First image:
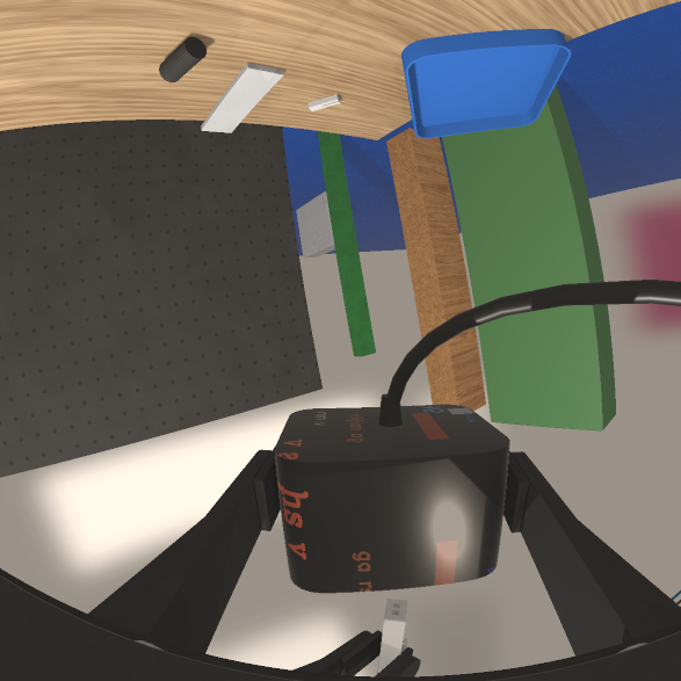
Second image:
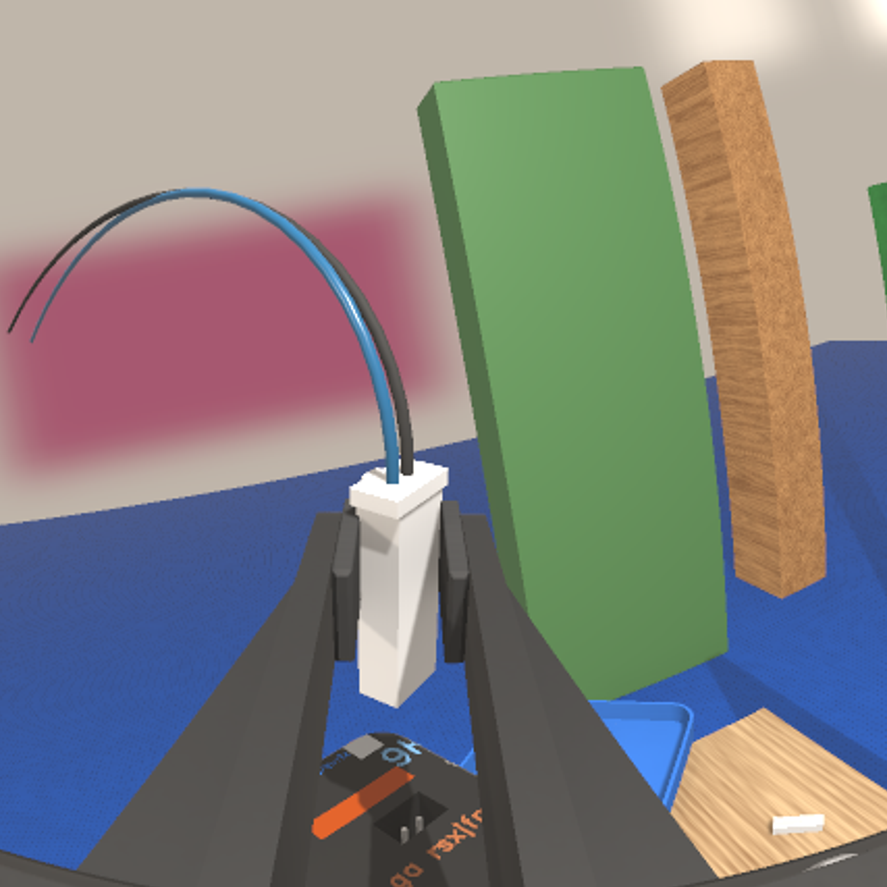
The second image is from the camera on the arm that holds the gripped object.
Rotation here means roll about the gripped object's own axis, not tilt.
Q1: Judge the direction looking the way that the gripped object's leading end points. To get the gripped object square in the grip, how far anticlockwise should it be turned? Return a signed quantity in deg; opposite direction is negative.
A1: 32

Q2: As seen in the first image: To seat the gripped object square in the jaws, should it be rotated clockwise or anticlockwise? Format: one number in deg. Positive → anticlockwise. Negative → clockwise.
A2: -32
